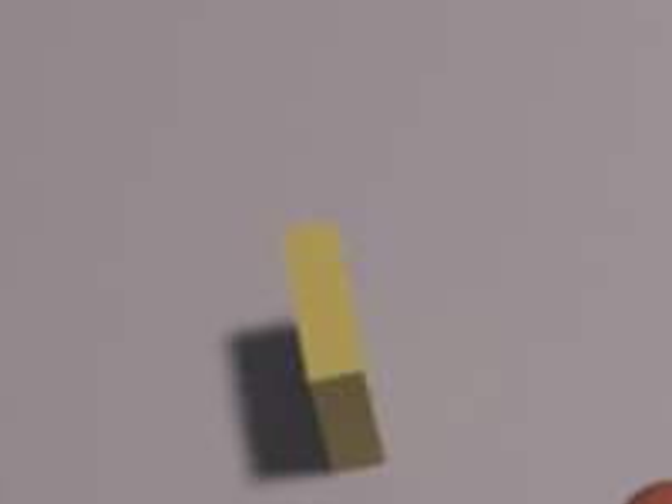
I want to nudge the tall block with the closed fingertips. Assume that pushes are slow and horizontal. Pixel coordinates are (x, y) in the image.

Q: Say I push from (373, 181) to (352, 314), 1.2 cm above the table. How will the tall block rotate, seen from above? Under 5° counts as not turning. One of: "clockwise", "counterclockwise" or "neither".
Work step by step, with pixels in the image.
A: In the image, it goes mostly down.
The center of mass is at (334, 349). Projected to the push's height, it's at (342, 378).
The push's line passes through the center of mass.
Pushing down, through the center of mass, slides it with almost no turn.
Answer: neither
